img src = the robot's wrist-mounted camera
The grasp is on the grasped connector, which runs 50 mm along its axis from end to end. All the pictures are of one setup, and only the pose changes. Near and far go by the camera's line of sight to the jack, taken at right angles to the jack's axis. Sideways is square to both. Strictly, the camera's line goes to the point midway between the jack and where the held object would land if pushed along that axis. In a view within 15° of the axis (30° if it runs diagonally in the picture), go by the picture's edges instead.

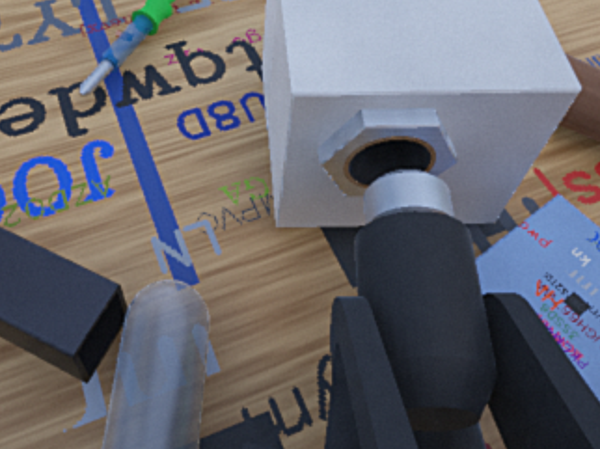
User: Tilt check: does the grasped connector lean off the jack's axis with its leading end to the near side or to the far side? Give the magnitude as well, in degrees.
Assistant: Far side, 2 deg
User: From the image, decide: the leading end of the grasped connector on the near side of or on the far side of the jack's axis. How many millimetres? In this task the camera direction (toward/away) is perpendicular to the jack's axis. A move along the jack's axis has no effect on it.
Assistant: Near side, 0.5 mm
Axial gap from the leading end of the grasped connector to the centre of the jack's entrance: 6.9 mm

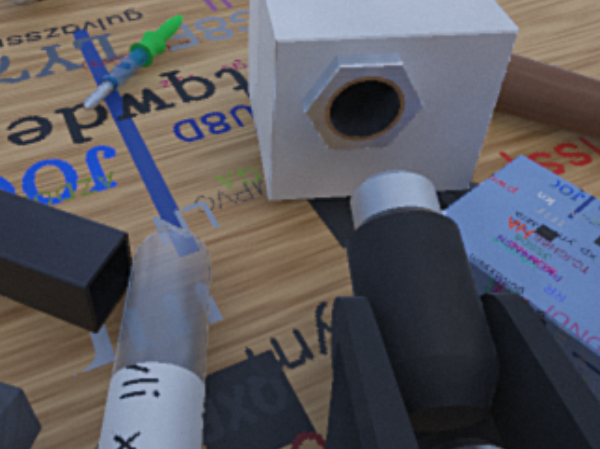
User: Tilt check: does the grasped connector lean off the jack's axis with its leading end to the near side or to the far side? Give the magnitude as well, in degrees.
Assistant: Near side, 9 deg
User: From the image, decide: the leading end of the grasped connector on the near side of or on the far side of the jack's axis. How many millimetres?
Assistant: Near side, 2.3 mm
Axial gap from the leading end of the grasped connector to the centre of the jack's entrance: 31.2 mm

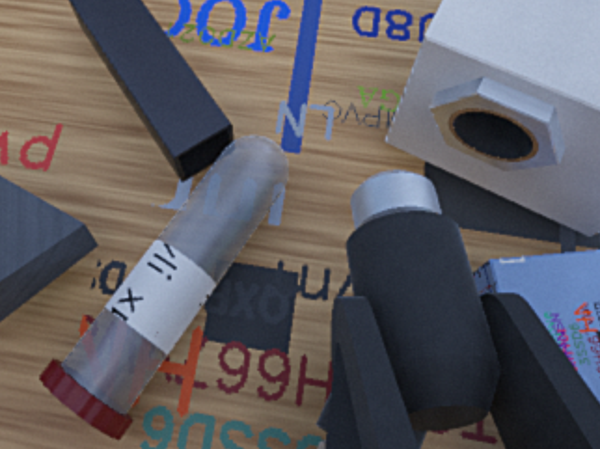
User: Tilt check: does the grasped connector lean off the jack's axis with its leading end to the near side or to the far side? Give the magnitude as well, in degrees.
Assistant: Far side, 14 deg
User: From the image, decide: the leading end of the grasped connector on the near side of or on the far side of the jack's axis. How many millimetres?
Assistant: Near side, 6.5 mm
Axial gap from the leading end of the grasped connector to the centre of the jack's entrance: 26.4 mm
